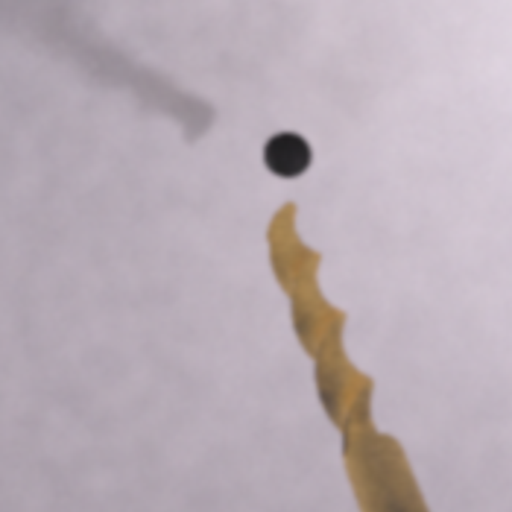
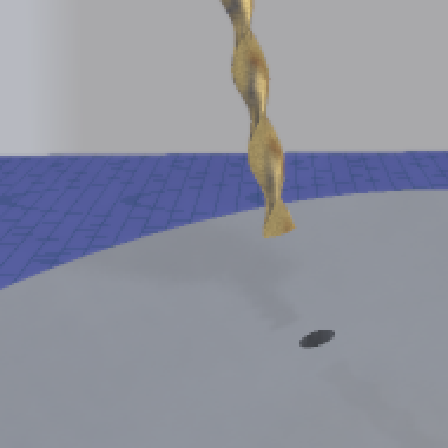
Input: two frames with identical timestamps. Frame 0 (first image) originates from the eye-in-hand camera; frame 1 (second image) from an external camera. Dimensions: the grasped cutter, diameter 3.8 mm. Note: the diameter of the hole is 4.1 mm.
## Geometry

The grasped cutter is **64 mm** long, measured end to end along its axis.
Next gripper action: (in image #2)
Tilt the grasped cutter's rear end 7 degrees left and 4 degrees away from the camera, pivoting on its leading end. Shift the grasped cutter 0.7 mm toward the camera. Then push it straight in.
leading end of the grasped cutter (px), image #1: [281, 222]
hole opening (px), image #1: [287, 155]
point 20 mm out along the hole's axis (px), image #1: [294, 271]
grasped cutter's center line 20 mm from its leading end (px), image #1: [329, 344]
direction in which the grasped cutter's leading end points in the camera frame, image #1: [-0.23, -0.61, 0.76]
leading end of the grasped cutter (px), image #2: [278, 232]
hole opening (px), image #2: [316, 338]
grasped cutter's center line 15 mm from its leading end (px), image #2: [255, 102]
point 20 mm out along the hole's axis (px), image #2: [262, 171]
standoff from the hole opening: 12.7 mm
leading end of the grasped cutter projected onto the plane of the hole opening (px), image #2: [313, 336]
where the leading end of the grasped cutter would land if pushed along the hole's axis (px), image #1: [277, 152]
